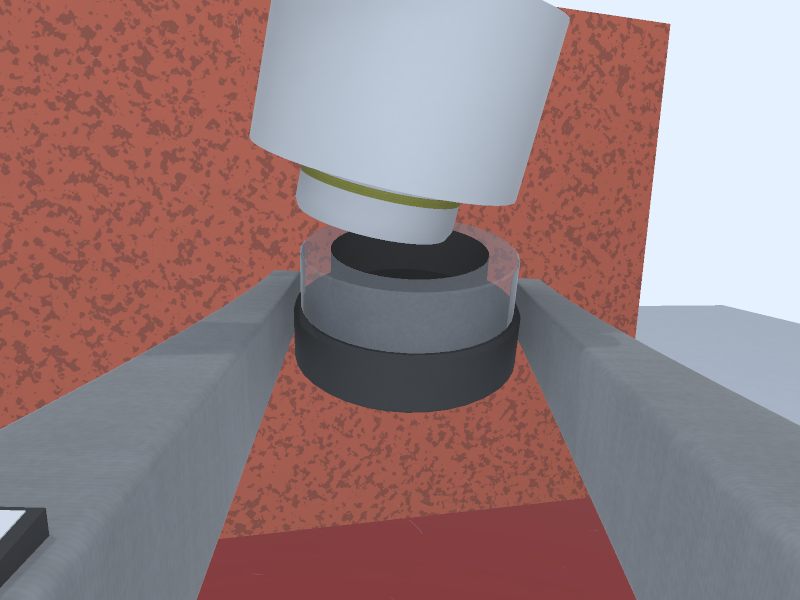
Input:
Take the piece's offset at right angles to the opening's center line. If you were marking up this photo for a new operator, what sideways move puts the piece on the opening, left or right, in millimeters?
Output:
Right, 7.6 mm

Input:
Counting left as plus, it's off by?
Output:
7.6 mm

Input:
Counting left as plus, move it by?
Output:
-7.6 mm

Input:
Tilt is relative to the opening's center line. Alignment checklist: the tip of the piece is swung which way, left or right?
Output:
left

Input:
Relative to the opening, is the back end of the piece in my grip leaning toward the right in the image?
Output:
Yes

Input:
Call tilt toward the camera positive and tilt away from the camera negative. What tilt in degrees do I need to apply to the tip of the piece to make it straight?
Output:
-5.6°

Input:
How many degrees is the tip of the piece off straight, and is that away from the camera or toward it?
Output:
5.6°, toward the camera

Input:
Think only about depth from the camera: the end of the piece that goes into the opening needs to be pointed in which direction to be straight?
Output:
Away from the camera
